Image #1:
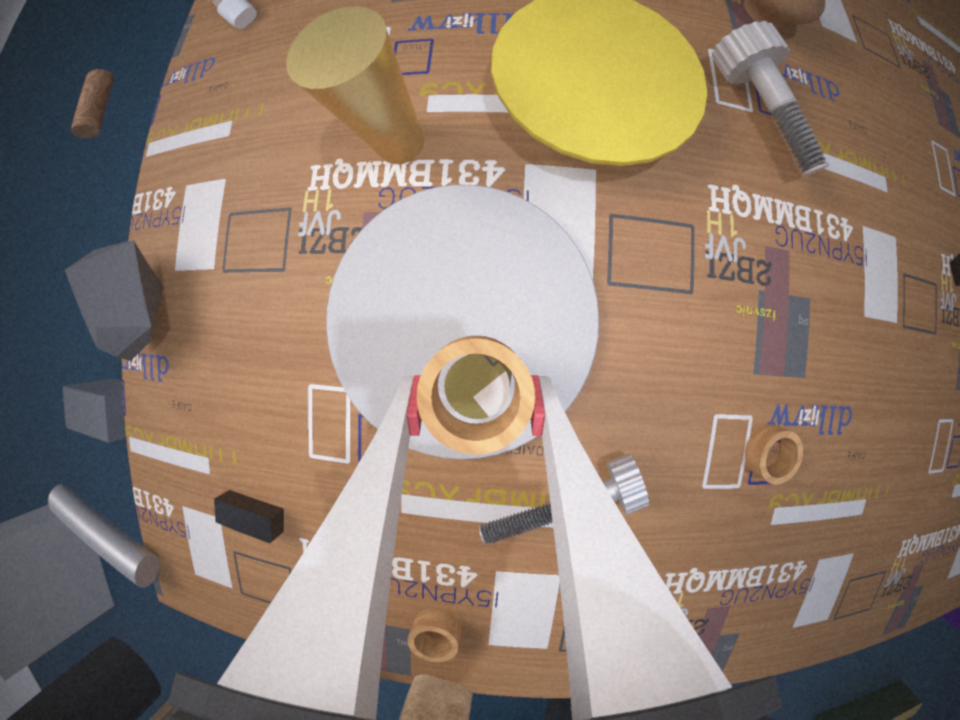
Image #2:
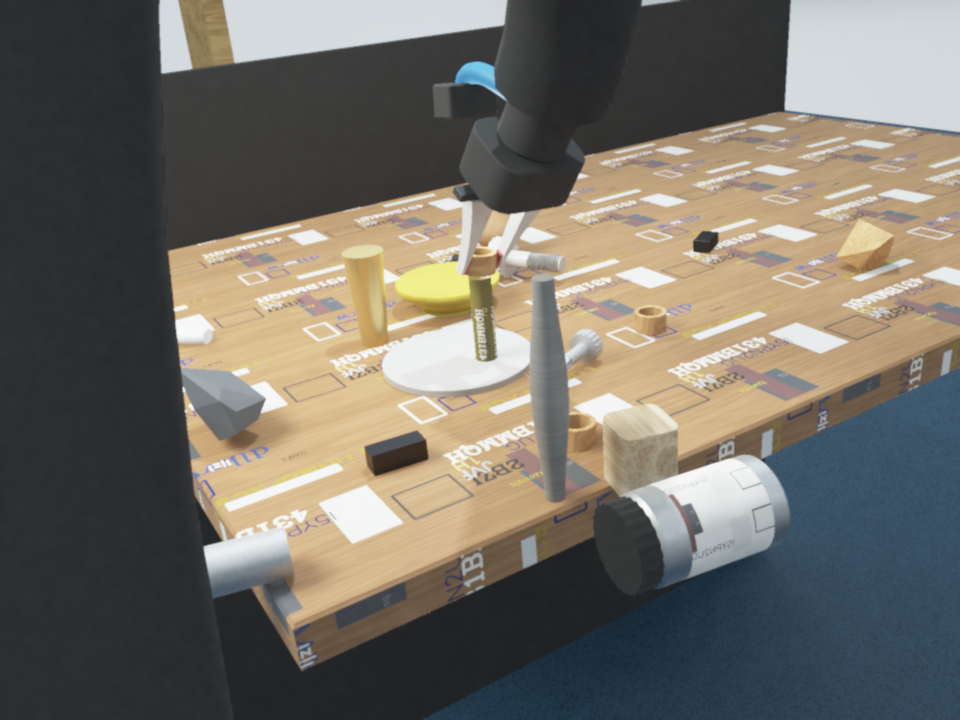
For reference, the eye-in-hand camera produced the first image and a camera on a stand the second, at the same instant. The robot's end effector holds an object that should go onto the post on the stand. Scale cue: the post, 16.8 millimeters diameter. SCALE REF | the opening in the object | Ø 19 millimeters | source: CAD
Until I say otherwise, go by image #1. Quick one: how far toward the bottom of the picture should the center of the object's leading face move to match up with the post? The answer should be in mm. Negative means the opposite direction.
+1
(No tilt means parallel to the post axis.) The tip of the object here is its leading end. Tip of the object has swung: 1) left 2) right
1
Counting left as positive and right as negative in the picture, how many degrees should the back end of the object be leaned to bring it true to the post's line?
5°
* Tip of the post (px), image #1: [476, 386]
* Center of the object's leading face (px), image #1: [476, 386]
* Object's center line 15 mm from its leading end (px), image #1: [475, 397]
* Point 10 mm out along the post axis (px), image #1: [472, 392]
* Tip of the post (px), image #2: [479, 276]
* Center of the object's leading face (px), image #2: [478, 271]
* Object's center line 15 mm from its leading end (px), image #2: [479, 251]
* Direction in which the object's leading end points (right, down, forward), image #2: [-0.01, 0.92, 0.40]
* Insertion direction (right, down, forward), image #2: [0.08, 0.90, 0.42]
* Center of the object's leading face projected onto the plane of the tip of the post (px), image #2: [479, 275]
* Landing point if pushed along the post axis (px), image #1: [477, 384]
